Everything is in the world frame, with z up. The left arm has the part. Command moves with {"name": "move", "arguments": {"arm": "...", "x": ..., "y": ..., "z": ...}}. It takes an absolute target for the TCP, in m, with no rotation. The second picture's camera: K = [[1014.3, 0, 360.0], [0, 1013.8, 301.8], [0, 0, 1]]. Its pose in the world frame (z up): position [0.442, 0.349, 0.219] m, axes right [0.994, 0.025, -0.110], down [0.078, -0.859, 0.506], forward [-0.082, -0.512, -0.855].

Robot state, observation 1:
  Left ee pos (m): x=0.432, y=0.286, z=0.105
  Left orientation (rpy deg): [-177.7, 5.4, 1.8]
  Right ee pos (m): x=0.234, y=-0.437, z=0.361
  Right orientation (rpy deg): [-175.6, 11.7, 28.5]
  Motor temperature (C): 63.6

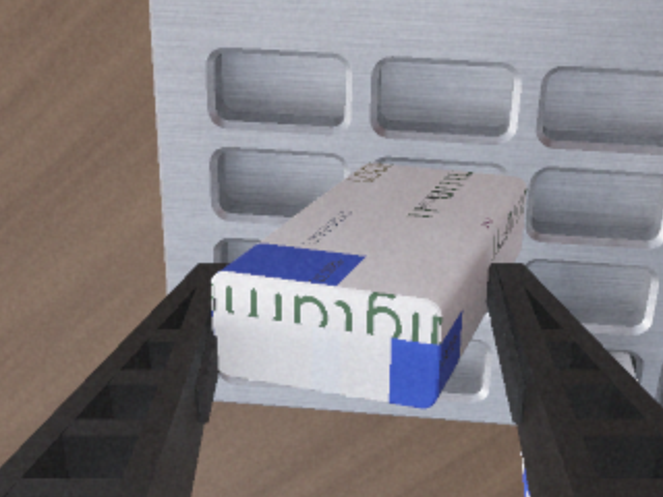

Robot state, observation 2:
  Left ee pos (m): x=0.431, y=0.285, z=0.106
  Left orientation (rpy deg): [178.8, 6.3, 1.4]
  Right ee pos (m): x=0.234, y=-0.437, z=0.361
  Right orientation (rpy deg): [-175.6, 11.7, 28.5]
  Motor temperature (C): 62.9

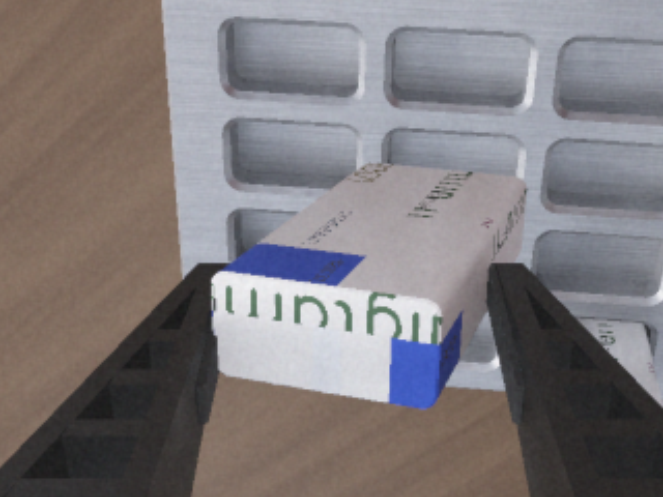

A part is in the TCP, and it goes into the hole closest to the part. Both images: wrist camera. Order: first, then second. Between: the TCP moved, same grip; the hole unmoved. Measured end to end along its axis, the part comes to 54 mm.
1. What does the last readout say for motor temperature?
62.9 C

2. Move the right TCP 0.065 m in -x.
{"name": "move", "arguments": {"arm": "right", "x": 0.169, "y": -0.437, "z": 0.361}}
